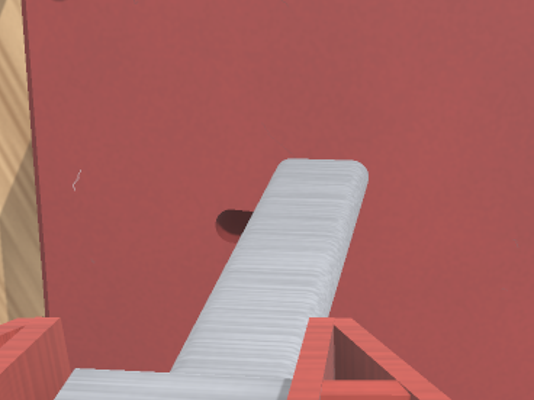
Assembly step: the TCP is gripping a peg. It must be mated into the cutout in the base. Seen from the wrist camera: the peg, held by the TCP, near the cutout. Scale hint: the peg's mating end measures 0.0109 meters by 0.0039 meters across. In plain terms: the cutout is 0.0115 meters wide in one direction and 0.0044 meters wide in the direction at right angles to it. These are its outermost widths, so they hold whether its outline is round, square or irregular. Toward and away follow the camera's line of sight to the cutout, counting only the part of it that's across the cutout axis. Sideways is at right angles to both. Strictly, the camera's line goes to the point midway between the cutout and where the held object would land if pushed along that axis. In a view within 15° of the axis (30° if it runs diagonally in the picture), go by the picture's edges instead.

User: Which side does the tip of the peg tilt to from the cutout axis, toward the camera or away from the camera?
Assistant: Toward
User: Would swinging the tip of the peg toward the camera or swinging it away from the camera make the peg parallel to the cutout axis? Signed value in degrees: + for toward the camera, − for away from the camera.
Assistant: -8
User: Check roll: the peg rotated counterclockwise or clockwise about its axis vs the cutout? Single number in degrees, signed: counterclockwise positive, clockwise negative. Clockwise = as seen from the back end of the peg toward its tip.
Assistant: 5
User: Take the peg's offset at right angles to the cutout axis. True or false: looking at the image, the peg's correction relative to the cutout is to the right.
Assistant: False
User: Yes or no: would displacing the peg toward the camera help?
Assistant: No
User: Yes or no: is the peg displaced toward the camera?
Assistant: Yes
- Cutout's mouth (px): [259, 229]
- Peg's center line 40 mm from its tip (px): [250, 352]
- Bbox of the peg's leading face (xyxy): [276, 158, 368, 192]
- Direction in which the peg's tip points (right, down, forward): [0.10, -0.57, 0.81]
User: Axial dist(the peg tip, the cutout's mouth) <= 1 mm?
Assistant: No
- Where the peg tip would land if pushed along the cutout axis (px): [330, 159]
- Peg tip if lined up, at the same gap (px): [246, 250]
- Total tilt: 9°
